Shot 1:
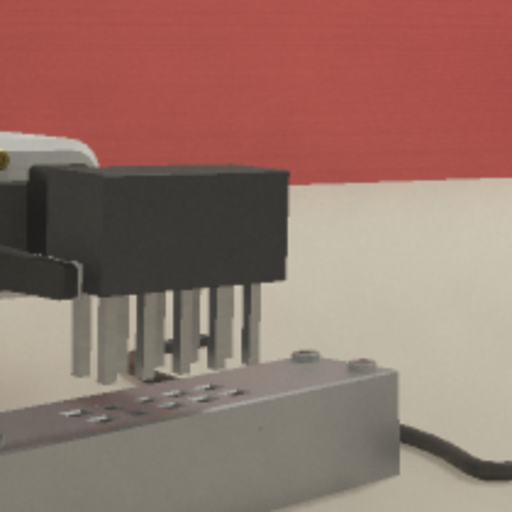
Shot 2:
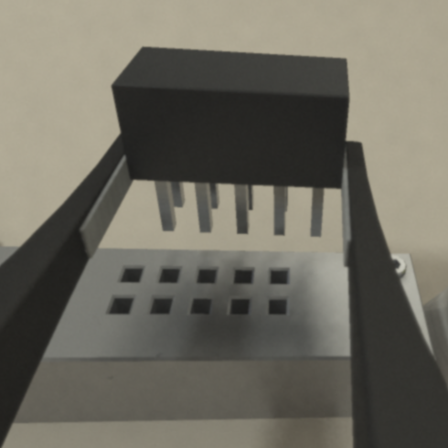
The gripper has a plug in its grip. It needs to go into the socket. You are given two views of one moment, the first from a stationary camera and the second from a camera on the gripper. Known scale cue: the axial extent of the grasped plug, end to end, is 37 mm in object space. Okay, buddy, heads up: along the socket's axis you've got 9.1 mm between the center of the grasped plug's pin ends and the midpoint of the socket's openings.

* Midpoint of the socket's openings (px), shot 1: x=158, y=402
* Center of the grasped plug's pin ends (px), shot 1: x=167, y=369
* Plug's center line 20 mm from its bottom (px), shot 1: x=170, y=261
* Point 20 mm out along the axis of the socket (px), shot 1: x=156, y=299
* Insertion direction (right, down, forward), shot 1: [0.01, 0.99, 0.11]
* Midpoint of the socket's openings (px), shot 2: x=203, y=289
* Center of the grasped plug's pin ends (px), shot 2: x=245, y=218
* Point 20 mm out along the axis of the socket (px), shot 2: x=197, y=222
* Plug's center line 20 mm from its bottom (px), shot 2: x=242, y=144
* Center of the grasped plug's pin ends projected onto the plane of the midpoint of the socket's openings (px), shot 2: x=246, y=246
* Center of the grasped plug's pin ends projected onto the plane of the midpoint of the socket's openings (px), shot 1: x=169, y=418

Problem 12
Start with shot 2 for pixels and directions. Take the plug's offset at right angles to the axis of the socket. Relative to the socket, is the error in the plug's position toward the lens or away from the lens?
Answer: Away from the lens

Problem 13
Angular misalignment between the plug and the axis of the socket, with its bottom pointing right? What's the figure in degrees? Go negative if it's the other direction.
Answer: 1

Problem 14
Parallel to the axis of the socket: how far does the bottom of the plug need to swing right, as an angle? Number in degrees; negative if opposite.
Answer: -1

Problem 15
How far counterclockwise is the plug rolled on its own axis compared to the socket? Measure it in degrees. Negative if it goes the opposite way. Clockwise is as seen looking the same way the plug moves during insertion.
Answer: -3

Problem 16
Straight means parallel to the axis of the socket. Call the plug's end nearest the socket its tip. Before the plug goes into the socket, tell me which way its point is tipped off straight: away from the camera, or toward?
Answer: Toward

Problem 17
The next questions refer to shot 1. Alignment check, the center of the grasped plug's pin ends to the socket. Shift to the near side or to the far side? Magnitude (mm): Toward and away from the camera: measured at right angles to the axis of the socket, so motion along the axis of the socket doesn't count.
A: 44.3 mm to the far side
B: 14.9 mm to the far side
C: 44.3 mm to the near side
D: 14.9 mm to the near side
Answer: B

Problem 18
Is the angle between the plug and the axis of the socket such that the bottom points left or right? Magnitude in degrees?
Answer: 2° left

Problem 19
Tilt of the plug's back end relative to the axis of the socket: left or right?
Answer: Right

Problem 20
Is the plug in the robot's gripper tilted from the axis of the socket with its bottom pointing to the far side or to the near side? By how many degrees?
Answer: 1° to the far side
